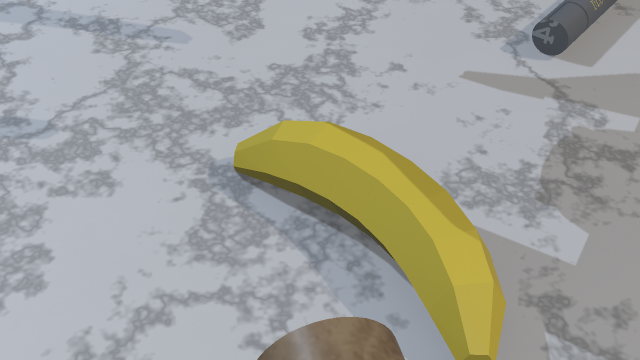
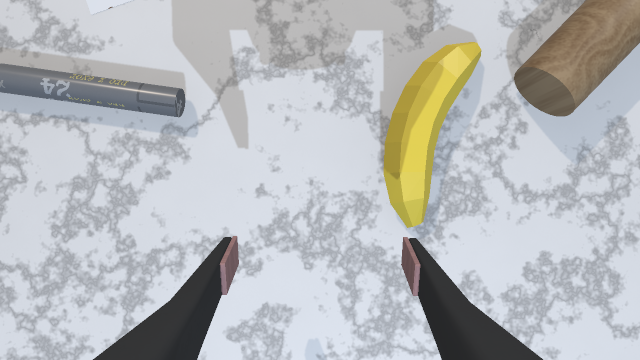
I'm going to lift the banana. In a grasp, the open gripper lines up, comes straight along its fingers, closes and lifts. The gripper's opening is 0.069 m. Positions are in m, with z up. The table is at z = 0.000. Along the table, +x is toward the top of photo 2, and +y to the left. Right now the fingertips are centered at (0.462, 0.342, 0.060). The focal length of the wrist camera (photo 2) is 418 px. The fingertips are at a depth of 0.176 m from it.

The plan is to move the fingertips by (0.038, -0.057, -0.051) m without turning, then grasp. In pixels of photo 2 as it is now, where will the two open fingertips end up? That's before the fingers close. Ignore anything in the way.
(361, 169) and (487, 169)

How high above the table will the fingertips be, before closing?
0.009 m

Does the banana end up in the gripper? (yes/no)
yes
